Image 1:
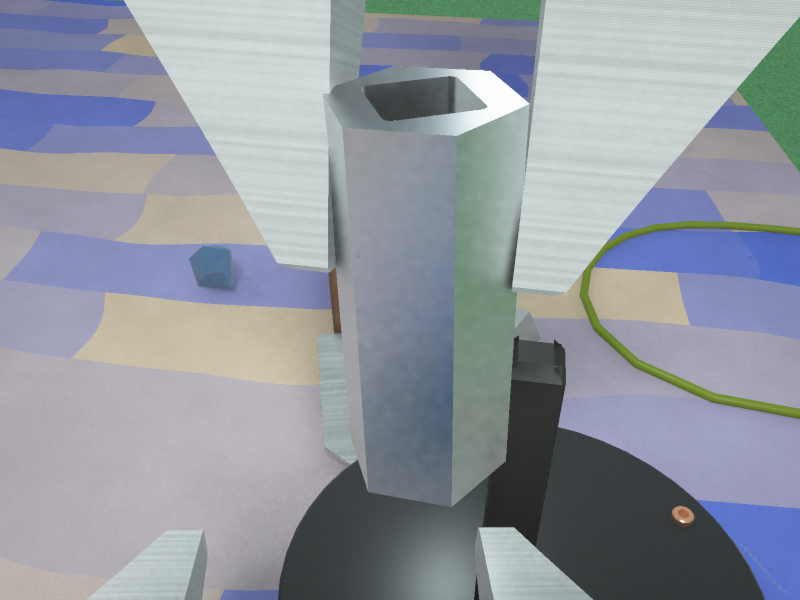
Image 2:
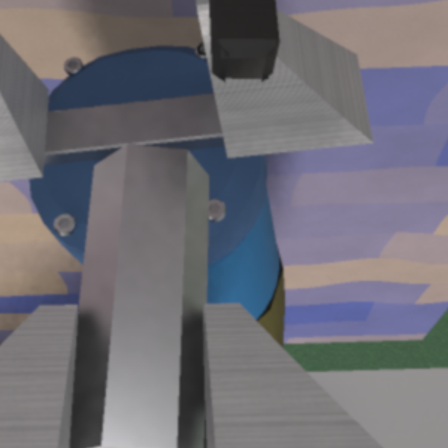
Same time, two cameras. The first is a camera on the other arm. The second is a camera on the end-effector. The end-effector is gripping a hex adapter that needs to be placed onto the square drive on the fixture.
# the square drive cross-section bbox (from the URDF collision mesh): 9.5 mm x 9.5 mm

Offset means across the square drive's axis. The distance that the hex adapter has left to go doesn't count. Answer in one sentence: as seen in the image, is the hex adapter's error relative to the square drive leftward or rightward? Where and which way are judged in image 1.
Its error is leftward.

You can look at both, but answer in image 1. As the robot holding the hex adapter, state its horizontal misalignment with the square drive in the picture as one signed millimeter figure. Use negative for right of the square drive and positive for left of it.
+13.5 mm

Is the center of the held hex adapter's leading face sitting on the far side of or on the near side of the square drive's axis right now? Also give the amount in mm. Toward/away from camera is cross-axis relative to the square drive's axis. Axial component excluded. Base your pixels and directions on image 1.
26.8 mm to the near side

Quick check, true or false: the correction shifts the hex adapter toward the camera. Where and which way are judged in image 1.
False

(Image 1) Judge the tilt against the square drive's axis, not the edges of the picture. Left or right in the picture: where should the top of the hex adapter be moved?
Right

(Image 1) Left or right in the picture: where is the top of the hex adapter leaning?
Left

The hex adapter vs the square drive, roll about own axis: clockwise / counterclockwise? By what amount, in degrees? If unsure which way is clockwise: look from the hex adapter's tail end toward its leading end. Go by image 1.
24° counterclockwise

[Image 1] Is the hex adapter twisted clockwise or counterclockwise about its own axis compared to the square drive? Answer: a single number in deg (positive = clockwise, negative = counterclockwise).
-24

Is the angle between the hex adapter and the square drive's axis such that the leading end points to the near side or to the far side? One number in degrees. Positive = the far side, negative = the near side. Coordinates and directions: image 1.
0
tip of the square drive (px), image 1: (536, 352)
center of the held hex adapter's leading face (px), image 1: (426, 449)
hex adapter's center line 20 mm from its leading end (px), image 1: (424, 319)
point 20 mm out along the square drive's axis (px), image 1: (553, 239)
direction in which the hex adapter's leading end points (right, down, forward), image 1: [0.03, 0.83, 0.56]
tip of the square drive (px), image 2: (245, 68)
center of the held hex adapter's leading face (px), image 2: (152, 169)
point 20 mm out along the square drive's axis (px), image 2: (254, 191)
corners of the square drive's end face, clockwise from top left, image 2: (221, 53), (274, 53), (268, 83), (217, 82)
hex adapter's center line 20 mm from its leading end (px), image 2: (145, 281)
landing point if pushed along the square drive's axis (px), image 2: (152, 152)
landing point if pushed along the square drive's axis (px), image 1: (425, 467)

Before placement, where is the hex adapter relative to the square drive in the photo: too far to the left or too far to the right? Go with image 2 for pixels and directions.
It's too far to the left.
